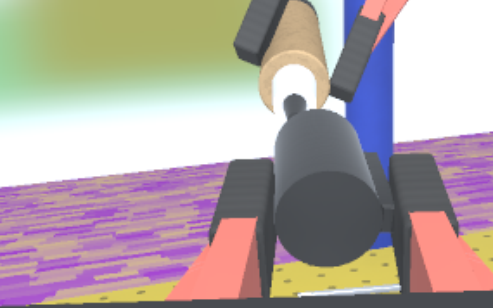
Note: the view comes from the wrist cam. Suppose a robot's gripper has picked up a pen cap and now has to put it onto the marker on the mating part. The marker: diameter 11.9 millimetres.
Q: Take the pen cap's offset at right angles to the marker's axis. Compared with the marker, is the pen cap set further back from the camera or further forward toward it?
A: Further forward
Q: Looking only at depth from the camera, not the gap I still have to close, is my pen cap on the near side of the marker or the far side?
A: It's on the near side.
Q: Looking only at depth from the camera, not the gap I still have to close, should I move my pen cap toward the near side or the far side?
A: Toward the far side.
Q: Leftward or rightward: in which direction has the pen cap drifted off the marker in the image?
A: Rightward
